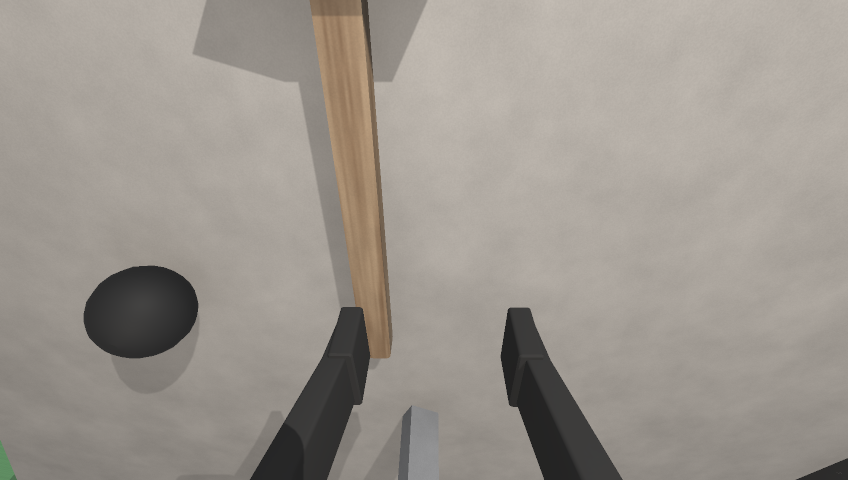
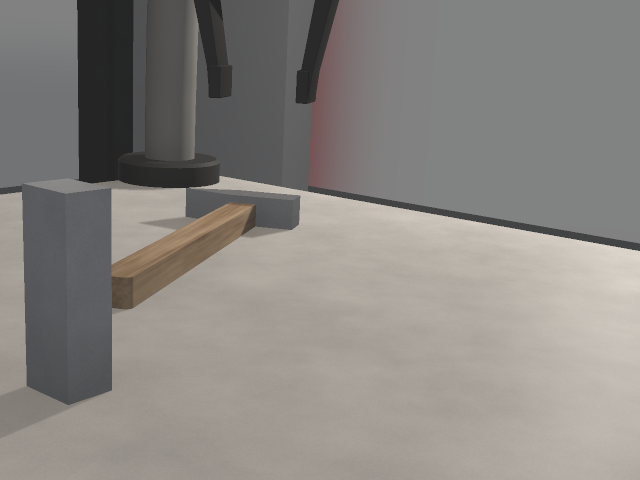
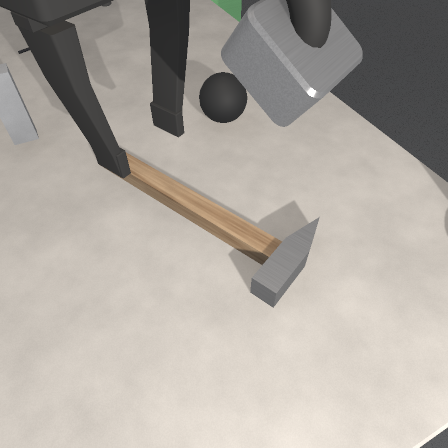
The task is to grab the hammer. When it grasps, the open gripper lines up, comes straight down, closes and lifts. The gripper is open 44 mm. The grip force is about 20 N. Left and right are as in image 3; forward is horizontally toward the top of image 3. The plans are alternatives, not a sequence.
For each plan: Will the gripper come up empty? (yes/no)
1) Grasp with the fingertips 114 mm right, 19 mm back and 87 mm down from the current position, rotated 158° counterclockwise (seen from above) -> yes
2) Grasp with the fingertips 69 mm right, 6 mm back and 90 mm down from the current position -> no
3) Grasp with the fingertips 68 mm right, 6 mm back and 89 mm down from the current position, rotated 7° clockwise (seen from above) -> no
